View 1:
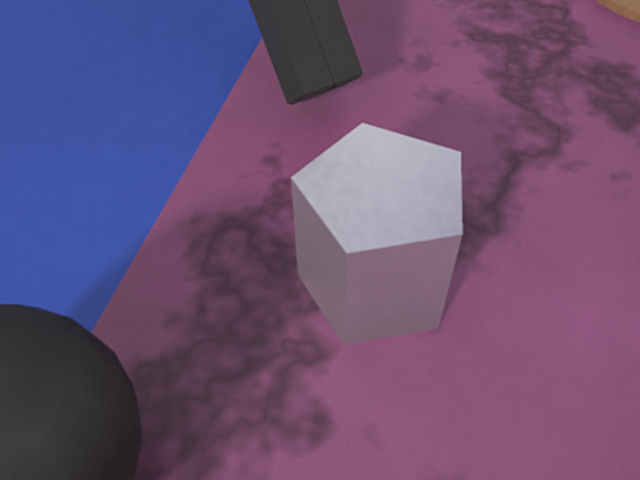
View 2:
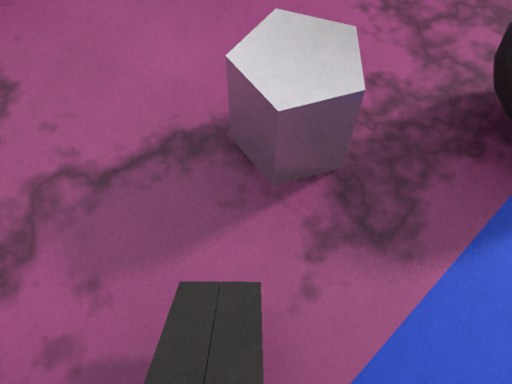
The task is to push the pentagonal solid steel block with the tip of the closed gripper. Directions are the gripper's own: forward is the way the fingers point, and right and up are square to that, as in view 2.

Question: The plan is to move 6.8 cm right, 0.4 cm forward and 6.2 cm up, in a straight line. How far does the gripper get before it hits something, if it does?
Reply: All the way
